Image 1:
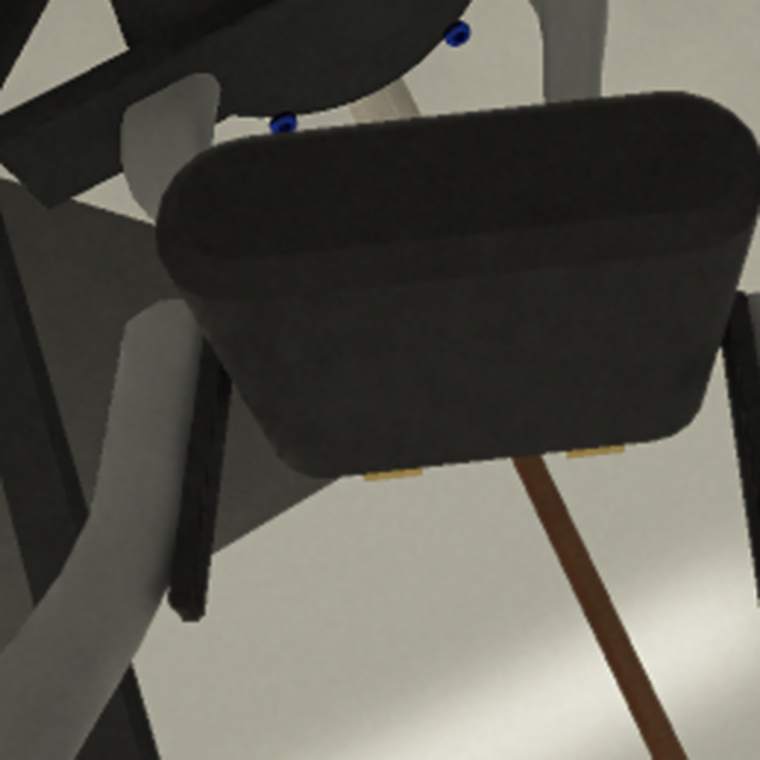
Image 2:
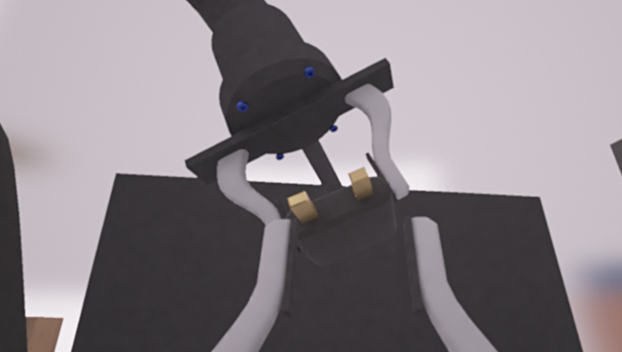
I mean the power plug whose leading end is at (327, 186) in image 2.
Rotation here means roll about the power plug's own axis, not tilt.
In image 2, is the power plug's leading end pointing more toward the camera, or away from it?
toward

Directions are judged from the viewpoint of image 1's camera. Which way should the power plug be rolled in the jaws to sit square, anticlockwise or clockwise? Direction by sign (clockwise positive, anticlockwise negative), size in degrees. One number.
5
